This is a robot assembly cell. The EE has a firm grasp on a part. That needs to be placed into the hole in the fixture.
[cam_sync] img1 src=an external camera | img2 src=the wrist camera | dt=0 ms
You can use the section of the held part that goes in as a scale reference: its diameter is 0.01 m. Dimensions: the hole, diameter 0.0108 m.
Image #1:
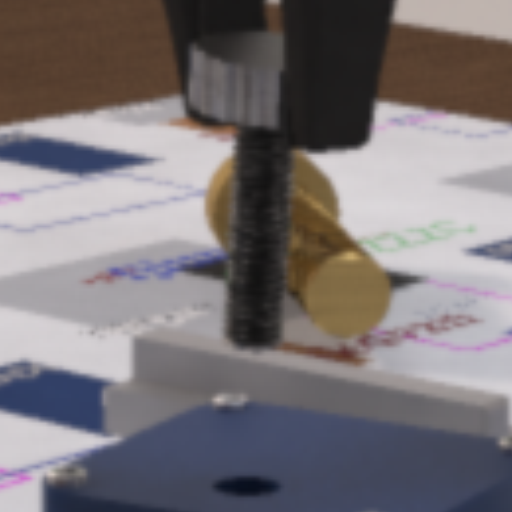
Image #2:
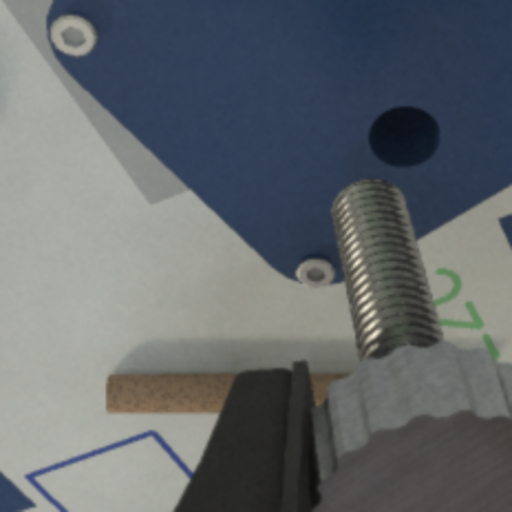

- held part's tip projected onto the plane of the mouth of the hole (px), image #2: (363, 117)

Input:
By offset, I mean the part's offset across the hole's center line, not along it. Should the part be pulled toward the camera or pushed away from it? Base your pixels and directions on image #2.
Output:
pushed

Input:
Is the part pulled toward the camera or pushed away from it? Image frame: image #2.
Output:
pulled
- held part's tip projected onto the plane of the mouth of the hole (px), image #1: (251, 474)
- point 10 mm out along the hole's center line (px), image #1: (247, 426)
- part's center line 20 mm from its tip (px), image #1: (259, 223)

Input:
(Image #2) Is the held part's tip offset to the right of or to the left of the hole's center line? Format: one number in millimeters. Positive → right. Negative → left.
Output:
-5.8

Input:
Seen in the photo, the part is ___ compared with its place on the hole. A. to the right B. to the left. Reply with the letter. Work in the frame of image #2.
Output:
B
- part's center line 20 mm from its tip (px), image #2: (392, 307)

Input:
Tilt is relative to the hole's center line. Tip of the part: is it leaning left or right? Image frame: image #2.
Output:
Left.

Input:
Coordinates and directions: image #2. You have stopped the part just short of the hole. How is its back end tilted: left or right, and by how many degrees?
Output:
Right, 5.8°
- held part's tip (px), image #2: (368, 207)
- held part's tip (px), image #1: (252, 342)
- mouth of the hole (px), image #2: (404, 137)
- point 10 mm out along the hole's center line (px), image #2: (409, 176)
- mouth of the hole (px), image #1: (247, 486)
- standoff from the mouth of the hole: 22.0 mm
